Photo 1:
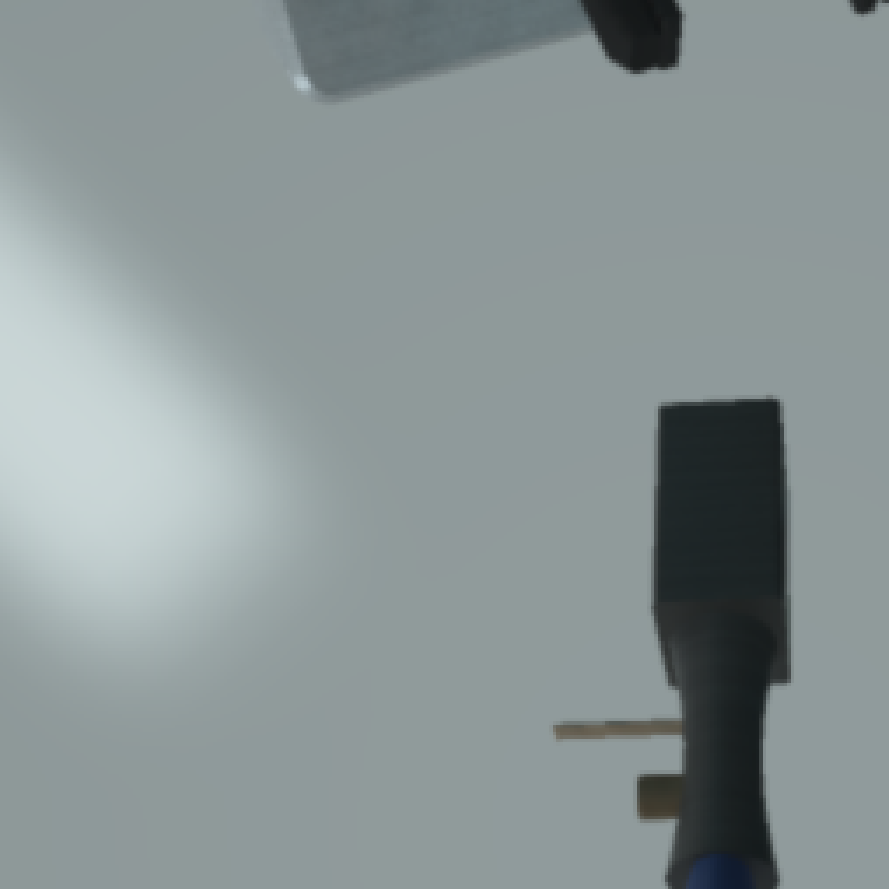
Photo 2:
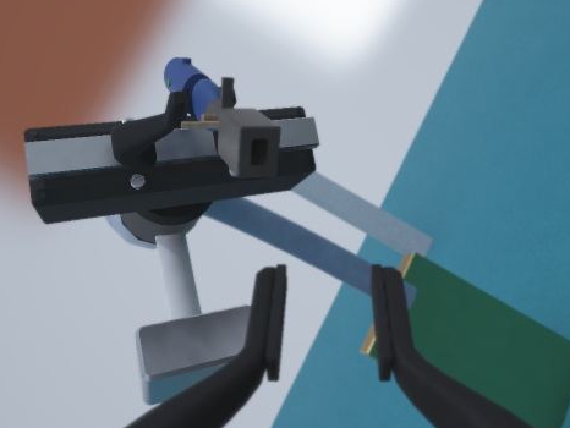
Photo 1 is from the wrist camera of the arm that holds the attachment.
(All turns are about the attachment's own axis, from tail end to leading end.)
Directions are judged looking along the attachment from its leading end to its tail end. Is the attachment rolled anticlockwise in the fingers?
No
